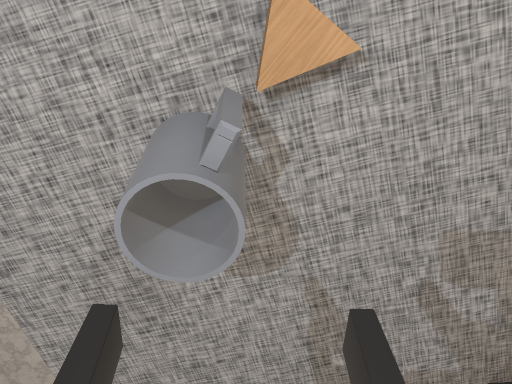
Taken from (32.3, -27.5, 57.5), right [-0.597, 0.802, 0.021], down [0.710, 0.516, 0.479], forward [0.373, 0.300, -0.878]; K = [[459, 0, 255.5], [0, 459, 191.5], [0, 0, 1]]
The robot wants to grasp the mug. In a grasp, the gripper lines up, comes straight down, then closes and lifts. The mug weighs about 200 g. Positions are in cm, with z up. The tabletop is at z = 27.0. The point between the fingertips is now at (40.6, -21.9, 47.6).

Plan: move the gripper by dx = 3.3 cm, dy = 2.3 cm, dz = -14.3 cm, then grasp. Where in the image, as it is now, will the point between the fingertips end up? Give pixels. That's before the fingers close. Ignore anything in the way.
(238, 203)

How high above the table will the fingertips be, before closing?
6.4 cm

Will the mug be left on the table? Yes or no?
No
